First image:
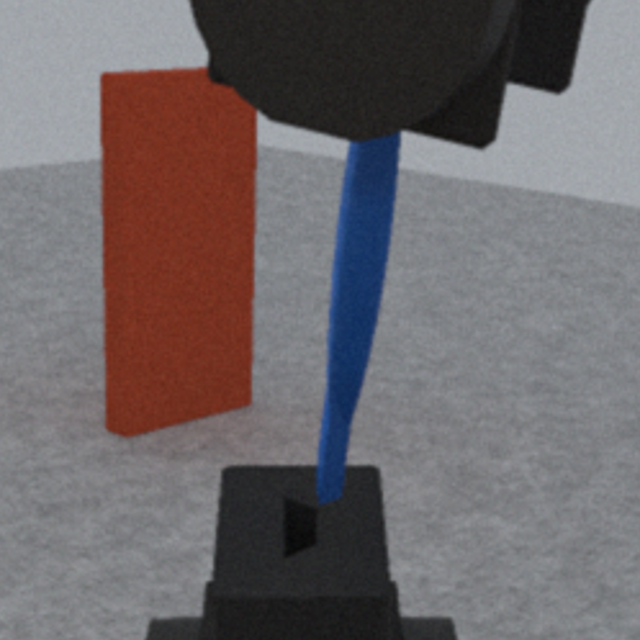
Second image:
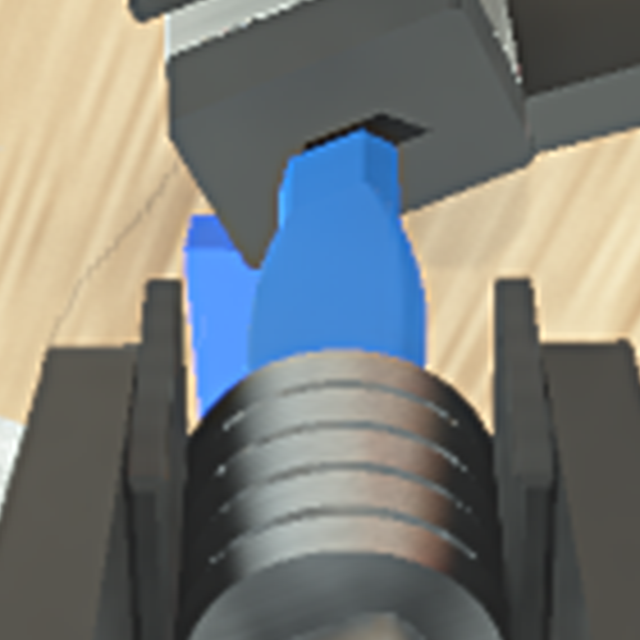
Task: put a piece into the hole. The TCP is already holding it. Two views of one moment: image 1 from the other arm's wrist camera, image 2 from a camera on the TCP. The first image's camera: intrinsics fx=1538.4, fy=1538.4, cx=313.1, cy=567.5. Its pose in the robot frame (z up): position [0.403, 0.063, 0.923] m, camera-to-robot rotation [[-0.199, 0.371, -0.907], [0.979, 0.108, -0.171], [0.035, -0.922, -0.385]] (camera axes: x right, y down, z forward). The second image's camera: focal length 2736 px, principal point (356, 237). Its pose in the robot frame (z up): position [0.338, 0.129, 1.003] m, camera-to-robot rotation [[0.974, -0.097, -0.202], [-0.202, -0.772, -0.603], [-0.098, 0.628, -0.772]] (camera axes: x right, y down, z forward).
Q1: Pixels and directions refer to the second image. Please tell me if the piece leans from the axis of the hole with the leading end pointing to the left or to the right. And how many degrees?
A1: 2° right
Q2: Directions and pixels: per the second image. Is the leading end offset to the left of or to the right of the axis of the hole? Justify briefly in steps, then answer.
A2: Leading end at (331, 155), hole at (352, 143)
Gap along the axis ≈ 3.0 mm
Pushed straight in, it lands at (328, 122)
Its miss has a component of 21.5 px to the left
Scale that way ≈ 18.71 px/mm
Offset = 21.5 / 18.71 = 1.1 mm
Answer: Left
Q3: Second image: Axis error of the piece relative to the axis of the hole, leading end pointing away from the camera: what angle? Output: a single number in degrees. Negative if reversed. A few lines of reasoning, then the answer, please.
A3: If it were straight, the piece would be seen about 36° from end-on
It's seen about 30° from end-on
Its rear end leans 36 - 30 = 6° nearer to the camera, so its leading end points further from the camera
Answer: 6
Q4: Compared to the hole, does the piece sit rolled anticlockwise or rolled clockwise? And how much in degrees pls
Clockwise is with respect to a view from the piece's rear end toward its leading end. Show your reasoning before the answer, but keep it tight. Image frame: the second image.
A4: Across its leading end, its midline runs from (277, 176) to (386, 133)
Matched to the hole, that would run from (277, 177) to (386, 133)
So it's rolled about 0°
Answer: 0°
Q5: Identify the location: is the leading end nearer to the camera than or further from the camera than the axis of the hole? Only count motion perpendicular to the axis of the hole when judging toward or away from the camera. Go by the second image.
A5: Nearer
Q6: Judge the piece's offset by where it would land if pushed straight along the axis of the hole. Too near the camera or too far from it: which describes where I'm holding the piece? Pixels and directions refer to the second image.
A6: Too near the camera.
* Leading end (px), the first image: (328, 482)
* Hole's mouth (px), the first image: (301, 526)
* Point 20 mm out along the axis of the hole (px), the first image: (300, 237)
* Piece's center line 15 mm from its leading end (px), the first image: (358, 267)
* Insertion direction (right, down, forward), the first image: [0.00, 0.85, 0.53]
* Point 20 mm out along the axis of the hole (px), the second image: (377, 385)
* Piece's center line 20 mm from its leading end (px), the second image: (337, 369)
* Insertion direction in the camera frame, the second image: [-0.06, -0.60, 0.79]
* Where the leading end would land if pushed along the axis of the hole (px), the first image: (328, 522)
